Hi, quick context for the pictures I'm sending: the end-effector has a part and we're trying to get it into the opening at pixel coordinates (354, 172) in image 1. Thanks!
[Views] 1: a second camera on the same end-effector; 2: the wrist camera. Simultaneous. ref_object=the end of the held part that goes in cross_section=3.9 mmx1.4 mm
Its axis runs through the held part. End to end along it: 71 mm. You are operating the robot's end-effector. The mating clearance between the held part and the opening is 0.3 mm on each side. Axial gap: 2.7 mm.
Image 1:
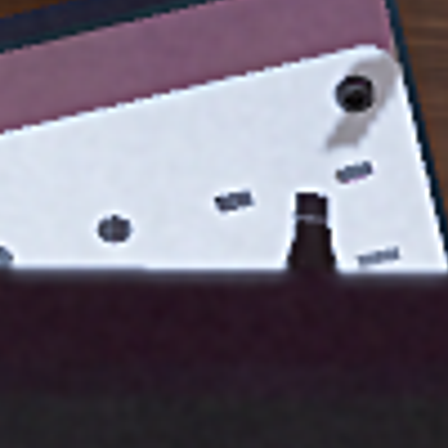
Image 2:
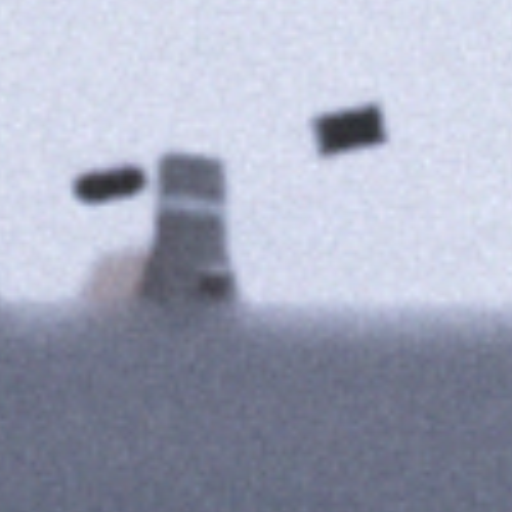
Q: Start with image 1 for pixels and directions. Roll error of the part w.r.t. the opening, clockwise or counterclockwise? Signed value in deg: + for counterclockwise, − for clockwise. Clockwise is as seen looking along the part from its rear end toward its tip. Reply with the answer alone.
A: -22
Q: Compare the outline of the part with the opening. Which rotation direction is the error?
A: Clockwise
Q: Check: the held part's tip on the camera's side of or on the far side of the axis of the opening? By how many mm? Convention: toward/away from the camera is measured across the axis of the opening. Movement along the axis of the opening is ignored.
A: Far side, 1 mm
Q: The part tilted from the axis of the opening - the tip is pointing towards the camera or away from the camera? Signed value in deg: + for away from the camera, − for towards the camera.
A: 20
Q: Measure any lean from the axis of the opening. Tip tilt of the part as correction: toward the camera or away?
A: As correction, the tip should be tilted 20° toward the camera.
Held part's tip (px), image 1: [312, 198]
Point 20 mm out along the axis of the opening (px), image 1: [375, 290]
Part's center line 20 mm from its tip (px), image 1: [311, 265]
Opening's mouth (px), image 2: [107, 186]
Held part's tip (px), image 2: [191, 164]
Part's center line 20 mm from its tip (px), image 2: [188, 297]
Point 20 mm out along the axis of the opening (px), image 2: [59, 188]
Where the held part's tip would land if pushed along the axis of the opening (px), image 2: [196, 164]
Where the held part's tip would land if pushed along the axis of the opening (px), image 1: [310, 183]
